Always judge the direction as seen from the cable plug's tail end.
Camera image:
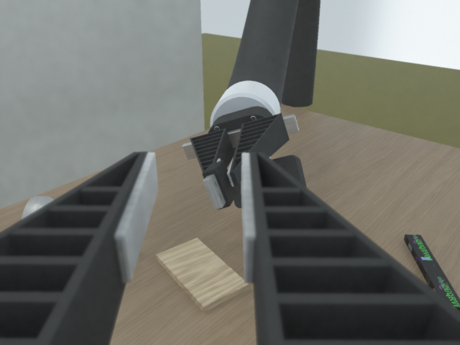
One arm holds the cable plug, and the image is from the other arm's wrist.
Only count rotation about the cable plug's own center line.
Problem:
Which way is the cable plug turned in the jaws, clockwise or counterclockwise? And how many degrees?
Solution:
Clockwise, 4°

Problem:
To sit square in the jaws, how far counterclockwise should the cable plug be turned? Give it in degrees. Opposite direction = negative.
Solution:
4

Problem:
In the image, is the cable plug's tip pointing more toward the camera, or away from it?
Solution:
Toward
